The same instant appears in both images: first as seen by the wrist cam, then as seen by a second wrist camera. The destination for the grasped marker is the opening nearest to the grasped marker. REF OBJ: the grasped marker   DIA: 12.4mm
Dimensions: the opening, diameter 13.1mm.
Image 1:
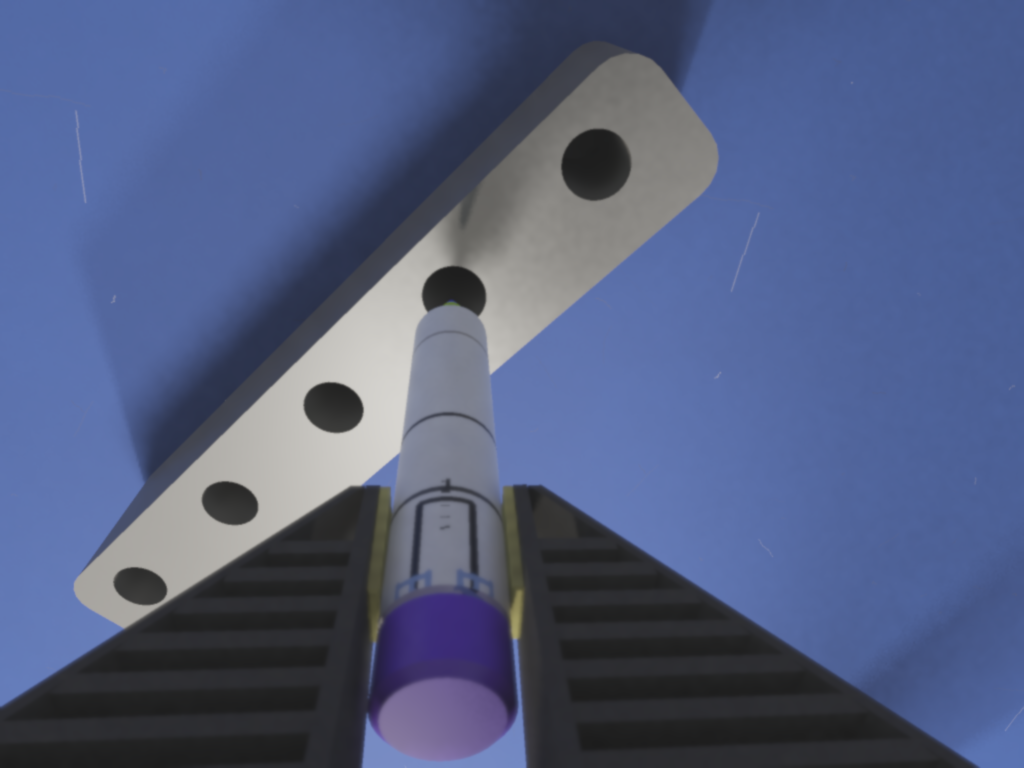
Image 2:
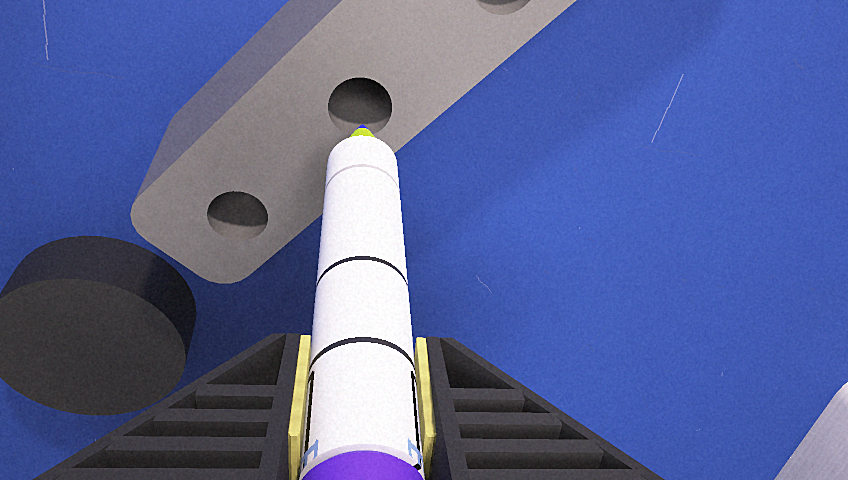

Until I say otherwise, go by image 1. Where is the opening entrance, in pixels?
(454, 296)
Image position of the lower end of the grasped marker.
(451, 303)
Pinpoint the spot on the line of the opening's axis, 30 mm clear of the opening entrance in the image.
(445, 364)
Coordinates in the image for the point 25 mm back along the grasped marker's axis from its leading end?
(450, 361)
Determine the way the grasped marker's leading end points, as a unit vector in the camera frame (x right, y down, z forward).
[-0.07, -0.48, 0.88]
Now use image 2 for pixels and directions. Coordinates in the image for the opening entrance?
(360, 108)
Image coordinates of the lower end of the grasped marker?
(362, 127)
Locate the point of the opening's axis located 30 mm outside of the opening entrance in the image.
(367, 181)
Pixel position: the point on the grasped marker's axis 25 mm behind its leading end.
(362, 192)
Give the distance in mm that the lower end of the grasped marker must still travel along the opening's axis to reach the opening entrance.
6 mm
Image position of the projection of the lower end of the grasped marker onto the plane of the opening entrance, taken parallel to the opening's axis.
(361, 113)
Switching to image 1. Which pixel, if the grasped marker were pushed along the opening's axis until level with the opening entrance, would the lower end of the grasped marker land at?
(453, 290)
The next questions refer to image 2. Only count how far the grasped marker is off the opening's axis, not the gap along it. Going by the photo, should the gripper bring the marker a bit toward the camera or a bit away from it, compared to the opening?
A bit toward the camera, 1 mm.
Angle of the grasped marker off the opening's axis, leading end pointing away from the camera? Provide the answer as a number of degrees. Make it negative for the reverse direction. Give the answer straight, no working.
0
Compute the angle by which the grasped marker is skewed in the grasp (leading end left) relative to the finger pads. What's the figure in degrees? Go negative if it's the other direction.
0
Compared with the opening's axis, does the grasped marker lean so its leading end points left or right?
Right
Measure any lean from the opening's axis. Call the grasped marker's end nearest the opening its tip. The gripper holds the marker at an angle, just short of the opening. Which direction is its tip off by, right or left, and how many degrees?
Right, 2 degrees
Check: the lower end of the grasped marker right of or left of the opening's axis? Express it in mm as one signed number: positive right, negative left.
0
